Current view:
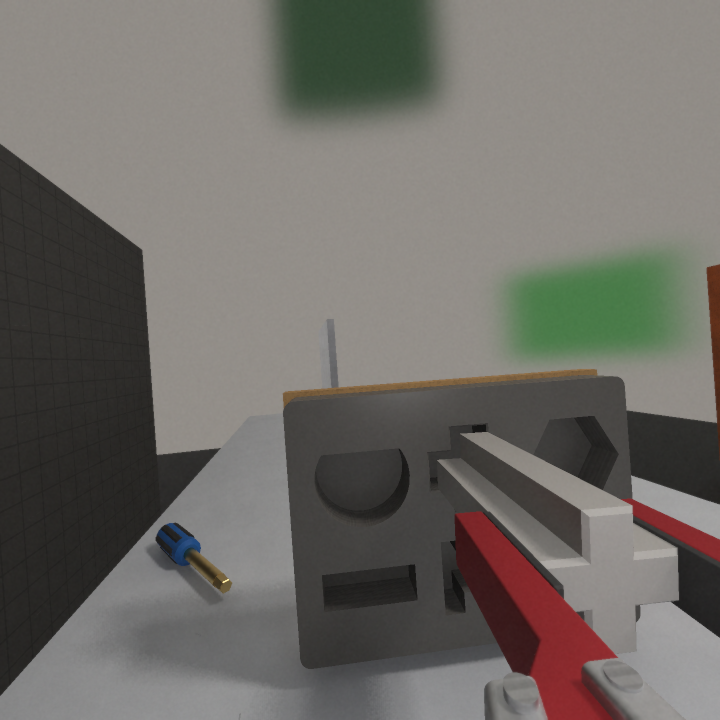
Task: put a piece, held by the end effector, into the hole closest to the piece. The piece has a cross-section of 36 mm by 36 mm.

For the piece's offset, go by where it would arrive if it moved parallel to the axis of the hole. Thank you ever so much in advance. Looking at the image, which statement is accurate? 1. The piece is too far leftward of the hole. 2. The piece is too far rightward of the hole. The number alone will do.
1
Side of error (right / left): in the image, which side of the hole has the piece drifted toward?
Left
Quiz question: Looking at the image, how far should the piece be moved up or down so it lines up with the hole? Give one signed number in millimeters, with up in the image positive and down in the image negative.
-0.8 mm
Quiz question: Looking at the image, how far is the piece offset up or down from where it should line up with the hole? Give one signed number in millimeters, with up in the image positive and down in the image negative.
+0.8 mm
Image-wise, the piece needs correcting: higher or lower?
Lower
